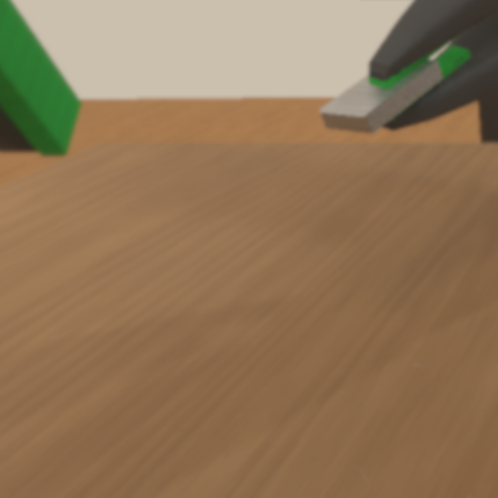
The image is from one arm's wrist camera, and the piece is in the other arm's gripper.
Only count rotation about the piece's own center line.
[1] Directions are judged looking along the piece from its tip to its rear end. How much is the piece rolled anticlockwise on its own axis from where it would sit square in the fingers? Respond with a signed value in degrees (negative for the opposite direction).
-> 13
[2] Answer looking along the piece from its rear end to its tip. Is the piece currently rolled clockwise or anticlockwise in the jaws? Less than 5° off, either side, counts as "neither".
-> clockwise
